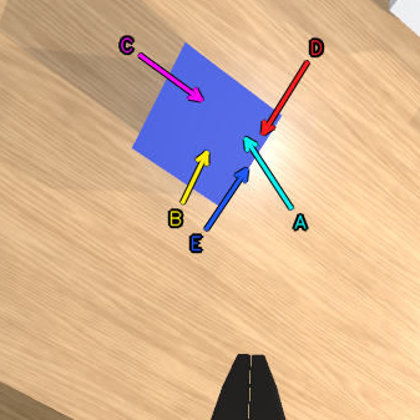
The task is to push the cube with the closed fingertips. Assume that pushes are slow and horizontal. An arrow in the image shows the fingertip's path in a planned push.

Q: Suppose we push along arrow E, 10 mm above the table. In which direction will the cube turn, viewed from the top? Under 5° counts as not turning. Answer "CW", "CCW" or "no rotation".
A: CCW
